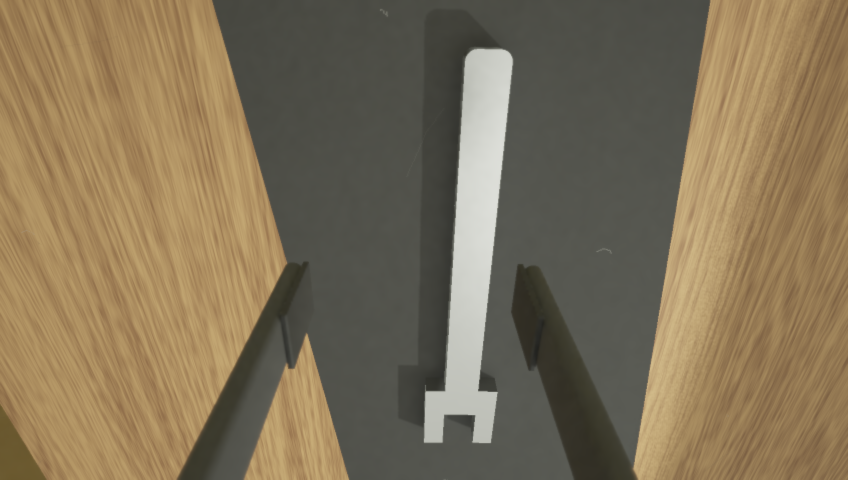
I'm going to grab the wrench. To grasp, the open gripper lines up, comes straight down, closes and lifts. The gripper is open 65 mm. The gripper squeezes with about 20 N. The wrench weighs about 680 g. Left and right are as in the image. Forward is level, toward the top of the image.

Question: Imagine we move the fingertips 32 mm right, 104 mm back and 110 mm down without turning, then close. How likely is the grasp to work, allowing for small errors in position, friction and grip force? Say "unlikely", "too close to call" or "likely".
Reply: likely

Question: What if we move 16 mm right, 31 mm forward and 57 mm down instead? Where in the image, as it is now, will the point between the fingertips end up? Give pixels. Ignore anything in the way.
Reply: (452, 142)

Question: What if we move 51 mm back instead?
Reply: (414, 400)
